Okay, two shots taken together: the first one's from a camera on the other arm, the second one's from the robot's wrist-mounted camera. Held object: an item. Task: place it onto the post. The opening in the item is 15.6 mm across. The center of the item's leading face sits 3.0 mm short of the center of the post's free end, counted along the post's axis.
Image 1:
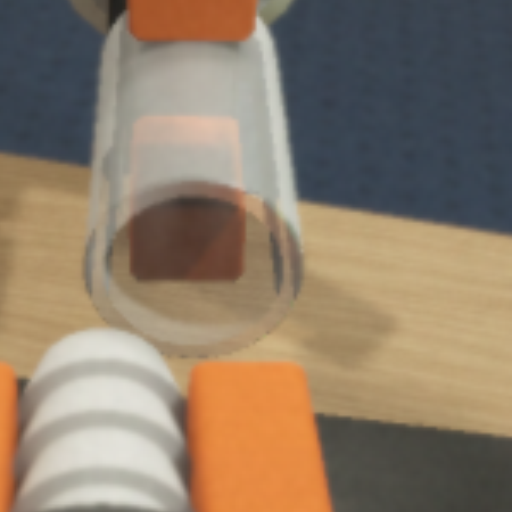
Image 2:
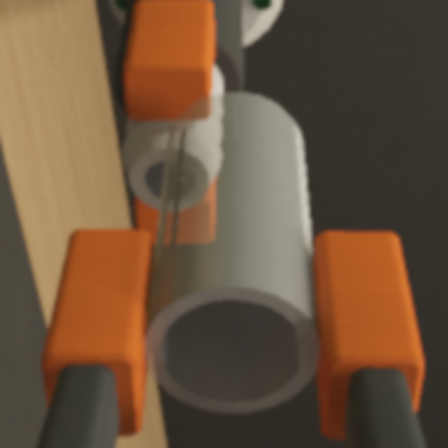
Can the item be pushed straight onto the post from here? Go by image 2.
No. Swing the item's rear end 2° further from the camera, pivoting on its leading end. Shift the item 9 mm to the left and 9 mm further from the camera. Then slide it straight on.
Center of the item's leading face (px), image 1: (193, 273)
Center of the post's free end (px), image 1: (102, 382)
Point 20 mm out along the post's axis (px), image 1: (102, 257)
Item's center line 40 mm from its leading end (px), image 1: (188, 68)
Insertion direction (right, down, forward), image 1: [0.00, 0.57, -0.82]
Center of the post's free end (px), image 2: (169, 180)
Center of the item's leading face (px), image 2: (234, 149)
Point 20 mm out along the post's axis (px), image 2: (161, 271)
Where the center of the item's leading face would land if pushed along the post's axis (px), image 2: (234, 137)
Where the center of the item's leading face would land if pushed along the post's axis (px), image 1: (195, 293)
